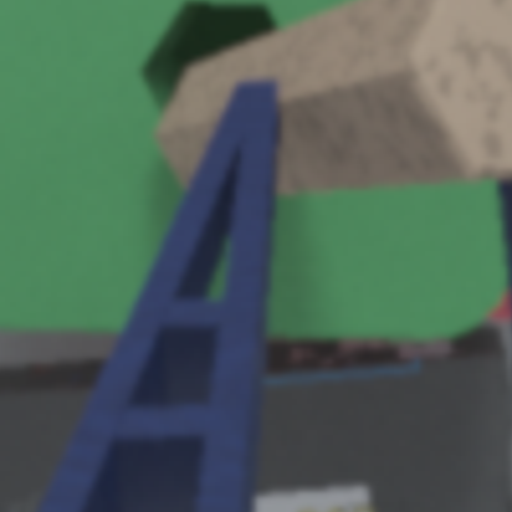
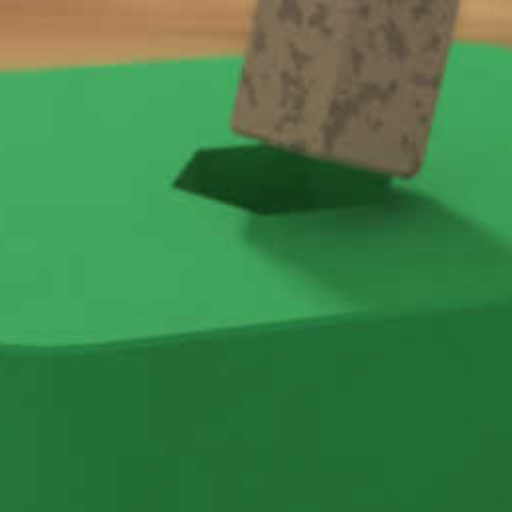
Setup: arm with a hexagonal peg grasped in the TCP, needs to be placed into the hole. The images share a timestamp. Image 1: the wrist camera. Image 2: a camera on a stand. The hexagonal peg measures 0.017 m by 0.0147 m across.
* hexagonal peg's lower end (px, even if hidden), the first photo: (225, 131)
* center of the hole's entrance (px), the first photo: (221, 73)
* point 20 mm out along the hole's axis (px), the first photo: (204, 91)
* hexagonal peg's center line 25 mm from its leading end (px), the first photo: (281, 119)
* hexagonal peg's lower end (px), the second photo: (325, 156)
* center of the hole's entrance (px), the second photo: (286, 176)
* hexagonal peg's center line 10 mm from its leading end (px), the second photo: (354, 31)
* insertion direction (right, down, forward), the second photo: [-0.07, 0.88, 0.46]
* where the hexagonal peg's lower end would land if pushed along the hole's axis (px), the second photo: (325, 199)
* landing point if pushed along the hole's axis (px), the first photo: (228, 127)
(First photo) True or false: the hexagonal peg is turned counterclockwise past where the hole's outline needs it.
True
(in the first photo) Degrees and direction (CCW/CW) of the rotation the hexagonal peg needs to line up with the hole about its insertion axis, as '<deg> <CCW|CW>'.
4 CW
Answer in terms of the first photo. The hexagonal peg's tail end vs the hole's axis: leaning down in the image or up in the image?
up
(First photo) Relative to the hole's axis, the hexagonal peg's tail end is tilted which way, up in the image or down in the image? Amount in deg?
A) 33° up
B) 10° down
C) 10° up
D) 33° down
C
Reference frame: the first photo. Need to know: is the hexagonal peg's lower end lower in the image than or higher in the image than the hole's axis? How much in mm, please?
6.2 mm lower
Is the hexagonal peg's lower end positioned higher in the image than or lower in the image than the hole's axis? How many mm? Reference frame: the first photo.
6.2 mm lower
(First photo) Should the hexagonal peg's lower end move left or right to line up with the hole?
left
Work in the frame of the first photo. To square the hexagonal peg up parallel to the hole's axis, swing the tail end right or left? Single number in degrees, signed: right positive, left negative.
-18
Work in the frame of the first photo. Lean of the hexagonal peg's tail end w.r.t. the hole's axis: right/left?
right
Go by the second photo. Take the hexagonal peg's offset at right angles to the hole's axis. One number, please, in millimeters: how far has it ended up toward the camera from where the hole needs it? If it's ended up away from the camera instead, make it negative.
+5.5 mm
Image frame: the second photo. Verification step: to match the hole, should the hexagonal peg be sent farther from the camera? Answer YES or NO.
YES
